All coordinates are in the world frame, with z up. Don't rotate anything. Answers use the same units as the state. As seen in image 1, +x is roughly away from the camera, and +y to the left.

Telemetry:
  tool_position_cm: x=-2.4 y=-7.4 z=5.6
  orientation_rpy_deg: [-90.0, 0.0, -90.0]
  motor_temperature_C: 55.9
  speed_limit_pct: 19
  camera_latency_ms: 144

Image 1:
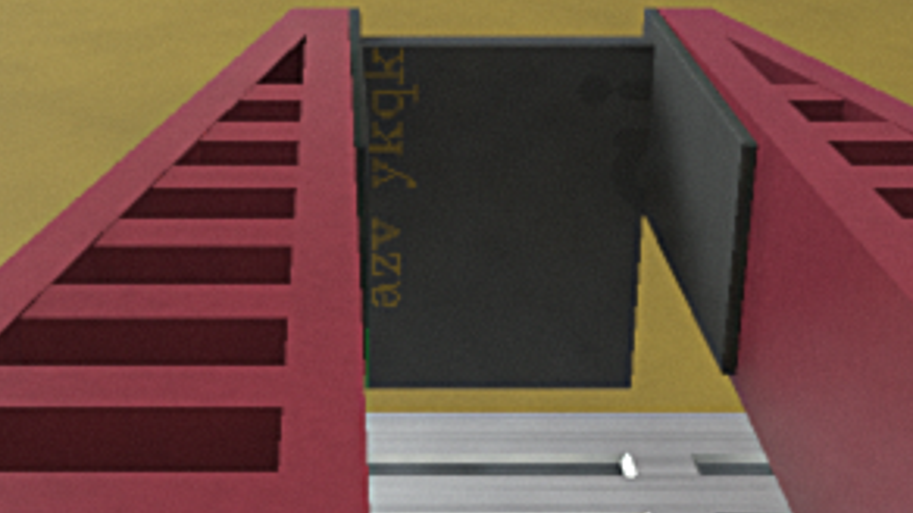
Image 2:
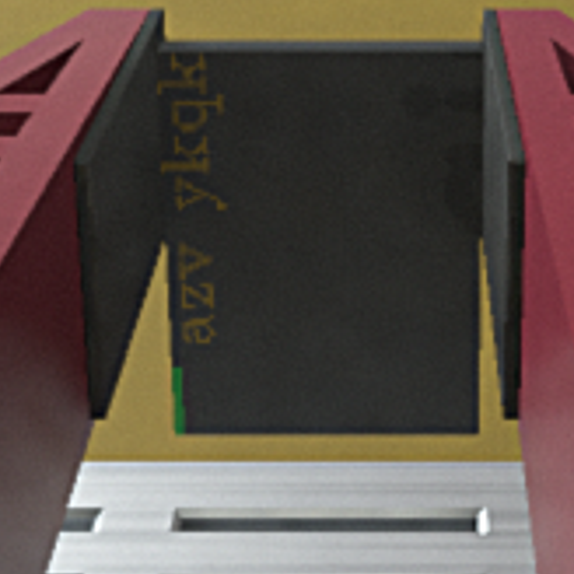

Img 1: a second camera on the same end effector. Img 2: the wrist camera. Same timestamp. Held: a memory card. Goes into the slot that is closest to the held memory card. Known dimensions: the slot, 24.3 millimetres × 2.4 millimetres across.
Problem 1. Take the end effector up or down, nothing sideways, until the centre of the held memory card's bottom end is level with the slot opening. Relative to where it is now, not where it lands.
x=0.0 y=0.0 z=-0.8
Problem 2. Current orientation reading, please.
[-90.0, 0.0, -90.0]
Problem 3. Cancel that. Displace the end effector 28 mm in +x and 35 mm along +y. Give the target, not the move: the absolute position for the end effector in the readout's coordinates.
x=0.4 y=-3.9 z=5.6
